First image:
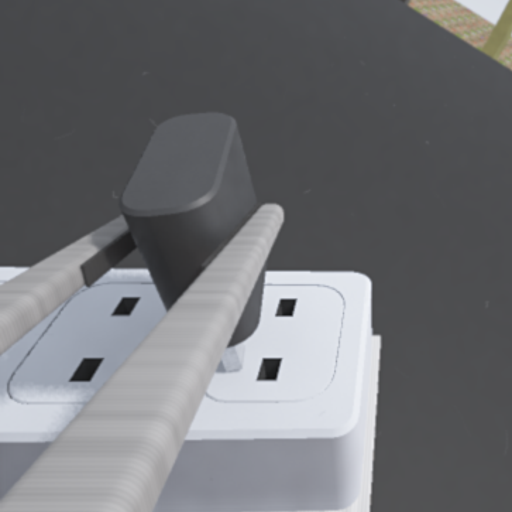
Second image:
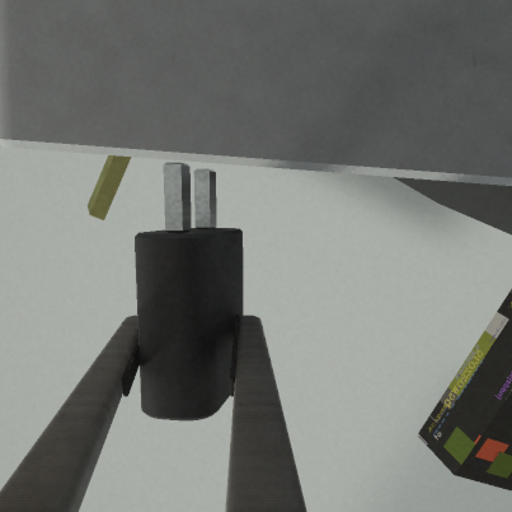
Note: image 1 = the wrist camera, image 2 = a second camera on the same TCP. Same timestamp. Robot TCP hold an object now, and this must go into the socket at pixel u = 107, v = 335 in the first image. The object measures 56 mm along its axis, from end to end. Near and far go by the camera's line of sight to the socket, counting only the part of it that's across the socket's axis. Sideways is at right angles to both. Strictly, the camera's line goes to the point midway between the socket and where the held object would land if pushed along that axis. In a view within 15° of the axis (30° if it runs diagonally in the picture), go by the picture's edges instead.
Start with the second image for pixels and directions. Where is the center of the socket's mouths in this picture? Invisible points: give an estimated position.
(338, 172)

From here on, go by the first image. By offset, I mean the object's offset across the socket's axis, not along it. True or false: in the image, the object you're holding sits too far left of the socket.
False

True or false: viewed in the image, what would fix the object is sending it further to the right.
False

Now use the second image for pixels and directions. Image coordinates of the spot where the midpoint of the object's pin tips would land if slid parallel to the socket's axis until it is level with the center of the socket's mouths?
(192, 161)

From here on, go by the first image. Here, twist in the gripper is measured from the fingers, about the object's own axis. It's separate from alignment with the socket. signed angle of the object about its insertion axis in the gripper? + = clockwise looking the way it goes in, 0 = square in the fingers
-11.0°

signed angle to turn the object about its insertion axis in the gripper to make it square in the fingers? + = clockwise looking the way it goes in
+11.0°

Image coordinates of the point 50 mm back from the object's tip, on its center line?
(190, 178)

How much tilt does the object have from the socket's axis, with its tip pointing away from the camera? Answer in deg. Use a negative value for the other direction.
1.0

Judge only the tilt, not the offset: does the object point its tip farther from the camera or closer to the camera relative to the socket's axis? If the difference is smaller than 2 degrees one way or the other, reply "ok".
ok

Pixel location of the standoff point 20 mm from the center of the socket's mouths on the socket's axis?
(86, 279)

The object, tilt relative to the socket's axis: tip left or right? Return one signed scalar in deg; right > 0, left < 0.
5.6

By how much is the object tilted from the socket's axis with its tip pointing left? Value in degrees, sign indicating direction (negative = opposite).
-5.6

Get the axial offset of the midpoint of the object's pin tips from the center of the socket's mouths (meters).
0.0012 m

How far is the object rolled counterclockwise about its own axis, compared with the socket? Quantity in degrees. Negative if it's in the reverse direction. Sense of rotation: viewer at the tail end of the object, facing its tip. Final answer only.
7.5

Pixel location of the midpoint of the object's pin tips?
(241, 327)

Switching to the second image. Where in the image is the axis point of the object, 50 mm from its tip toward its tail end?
(196, 369)

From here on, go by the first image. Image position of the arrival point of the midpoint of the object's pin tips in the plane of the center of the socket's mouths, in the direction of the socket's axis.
(242, 330)

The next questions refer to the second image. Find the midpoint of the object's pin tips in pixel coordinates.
(192, 166)

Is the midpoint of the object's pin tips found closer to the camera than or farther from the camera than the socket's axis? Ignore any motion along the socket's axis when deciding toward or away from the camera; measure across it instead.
Farther

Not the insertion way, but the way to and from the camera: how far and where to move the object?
3.9 mm closer to the camera

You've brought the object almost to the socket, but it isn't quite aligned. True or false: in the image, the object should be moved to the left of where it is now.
False

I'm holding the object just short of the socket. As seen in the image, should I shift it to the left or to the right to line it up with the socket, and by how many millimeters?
To the right, 34.3 mm
